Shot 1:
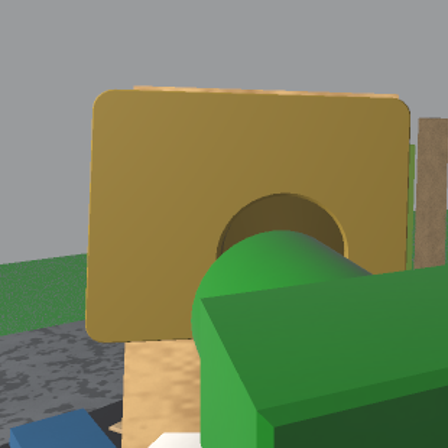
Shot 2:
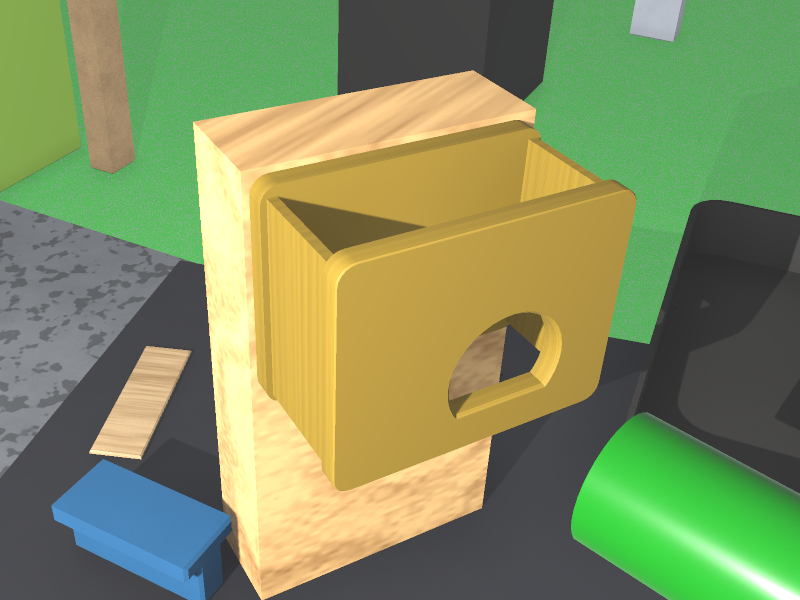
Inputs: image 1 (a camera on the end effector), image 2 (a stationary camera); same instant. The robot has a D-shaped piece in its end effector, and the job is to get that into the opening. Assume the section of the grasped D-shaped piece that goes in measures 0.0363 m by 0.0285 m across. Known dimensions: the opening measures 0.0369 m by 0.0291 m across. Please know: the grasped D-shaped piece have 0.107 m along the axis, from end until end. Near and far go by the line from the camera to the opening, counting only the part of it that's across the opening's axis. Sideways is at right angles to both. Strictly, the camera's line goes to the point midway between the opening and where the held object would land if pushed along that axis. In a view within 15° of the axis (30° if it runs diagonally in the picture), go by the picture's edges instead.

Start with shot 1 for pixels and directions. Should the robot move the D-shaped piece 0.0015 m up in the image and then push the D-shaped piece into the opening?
Not yet. Swing the D-shaped piece's rear end 17° left, pivoting on its leading end. Then make that move, and guide it straight in.
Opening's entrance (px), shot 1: [283, 256]
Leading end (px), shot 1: [274, 308]
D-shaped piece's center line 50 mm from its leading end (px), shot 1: [343, 389]
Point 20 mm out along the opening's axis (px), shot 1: [279, 273]
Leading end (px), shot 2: [614, 477]
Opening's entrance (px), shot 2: [506, 371]
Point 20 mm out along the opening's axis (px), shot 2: [550, 413]
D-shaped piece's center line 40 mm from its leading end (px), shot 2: [765, 566]
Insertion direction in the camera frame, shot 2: [-0.50, -0.51, 0.70]
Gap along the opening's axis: 0.0455 m
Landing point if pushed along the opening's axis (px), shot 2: [506, 374]
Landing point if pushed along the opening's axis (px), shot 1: [284, 261]
